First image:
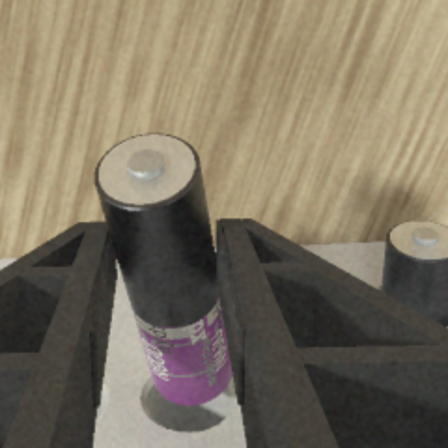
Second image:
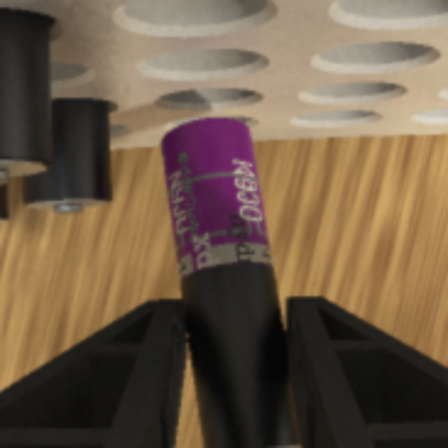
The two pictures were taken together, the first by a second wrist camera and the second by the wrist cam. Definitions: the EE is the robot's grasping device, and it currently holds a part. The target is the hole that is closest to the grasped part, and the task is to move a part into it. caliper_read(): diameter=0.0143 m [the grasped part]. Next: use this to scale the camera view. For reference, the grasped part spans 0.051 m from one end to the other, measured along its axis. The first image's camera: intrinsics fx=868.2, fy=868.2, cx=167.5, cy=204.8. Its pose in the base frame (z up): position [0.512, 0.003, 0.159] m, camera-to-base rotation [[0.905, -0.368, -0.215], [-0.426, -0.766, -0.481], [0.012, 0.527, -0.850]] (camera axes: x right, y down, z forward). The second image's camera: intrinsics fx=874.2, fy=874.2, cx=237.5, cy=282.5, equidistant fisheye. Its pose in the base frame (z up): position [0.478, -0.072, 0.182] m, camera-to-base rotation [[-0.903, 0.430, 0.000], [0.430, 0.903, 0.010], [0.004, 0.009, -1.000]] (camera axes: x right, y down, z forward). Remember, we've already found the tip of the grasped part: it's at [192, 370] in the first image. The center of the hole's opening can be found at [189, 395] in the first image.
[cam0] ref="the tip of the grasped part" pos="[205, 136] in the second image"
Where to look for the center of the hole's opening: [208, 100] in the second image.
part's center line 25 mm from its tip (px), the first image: [172, 282]
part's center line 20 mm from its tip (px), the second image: [223, 256]

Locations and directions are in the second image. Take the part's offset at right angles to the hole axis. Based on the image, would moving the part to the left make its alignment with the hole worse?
Yes
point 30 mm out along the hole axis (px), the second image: [217, 290]
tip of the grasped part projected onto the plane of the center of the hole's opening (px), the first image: [193, 394]
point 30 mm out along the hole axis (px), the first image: [183, 257]
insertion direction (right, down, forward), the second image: [-0.05, -1.00, -0.01]
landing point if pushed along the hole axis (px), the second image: [203, 100]
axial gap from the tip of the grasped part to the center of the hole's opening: 5.7 mm

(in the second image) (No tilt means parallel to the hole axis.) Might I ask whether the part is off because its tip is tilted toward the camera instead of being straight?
No

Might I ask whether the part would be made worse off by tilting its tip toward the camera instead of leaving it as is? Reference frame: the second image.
No
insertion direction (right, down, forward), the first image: [0.05, 0.85, 0.53]
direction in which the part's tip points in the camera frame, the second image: [-0.15, -0.96, 0.25]

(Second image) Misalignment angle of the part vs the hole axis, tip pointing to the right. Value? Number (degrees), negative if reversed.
-5
